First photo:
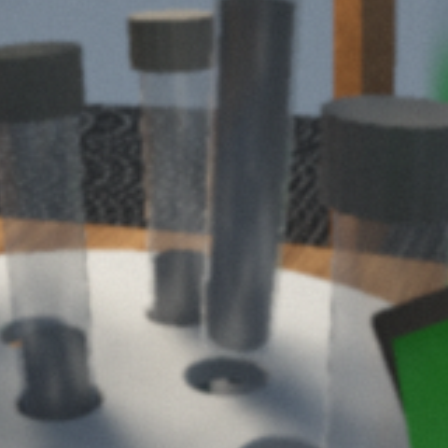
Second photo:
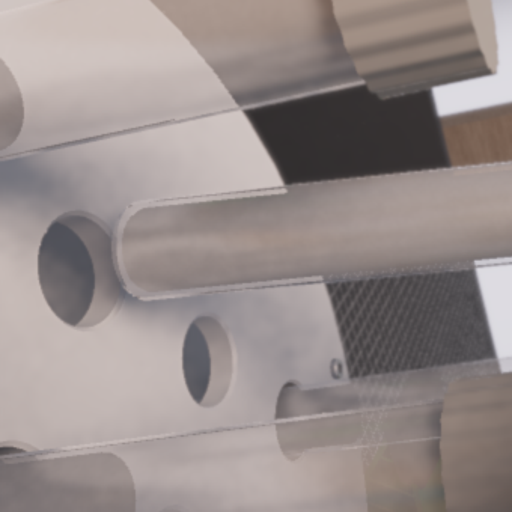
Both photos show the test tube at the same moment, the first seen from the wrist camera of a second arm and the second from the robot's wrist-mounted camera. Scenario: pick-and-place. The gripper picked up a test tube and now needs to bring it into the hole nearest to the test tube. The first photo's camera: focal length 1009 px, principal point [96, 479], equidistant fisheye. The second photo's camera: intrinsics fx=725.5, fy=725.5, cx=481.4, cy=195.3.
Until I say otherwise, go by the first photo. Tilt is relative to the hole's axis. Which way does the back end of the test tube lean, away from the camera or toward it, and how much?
Toward the camera, 8 degrees.
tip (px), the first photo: [237, 340]
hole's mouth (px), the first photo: [226, 375]
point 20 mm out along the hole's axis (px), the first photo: [226, 273]
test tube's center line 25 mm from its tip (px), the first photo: [246, 216]
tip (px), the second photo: [137, 251]
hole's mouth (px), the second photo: [85, 270]
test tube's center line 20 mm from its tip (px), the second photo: [282, 236]
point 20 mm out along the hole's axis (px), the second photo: [220, 246]
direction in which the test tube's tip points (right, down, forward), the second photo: [-0.99, 0.10, 0.05]
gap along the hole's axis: 0.0070 m
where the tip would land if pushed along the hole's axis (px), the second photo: [91, 259]
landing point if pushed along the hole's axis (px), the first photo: [237, 374]
